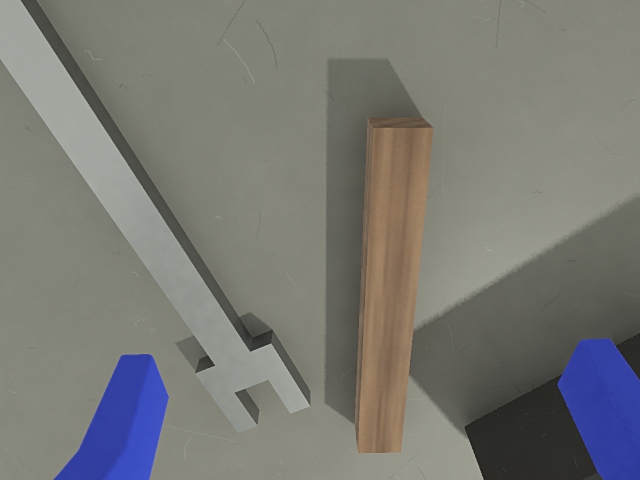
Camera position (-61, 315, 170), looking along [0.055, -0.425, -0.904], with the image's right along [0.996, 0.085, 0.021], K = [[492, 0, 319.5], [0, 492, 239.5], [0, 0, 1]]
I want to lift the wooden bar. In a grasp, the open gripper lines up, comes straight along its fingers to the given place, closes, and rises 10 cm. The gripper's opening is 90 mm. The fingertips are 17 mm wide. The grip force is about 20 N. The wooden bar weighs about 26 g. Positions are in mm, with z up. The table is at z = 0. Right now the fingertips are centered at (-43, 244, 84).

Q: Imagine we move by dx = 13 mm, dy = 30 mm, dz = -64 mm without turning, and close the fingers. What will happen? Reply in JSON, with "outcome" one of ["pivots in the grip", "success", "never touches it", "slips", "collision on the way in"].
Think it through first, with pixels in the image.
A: Open fingertips: (254, 167) and (541, 158)
Their height above the table: 21 mm
Way in: clear.
Between the pads: nothing. They close 2 mm short of it.
Answer: {"outcome": "never touches it"}
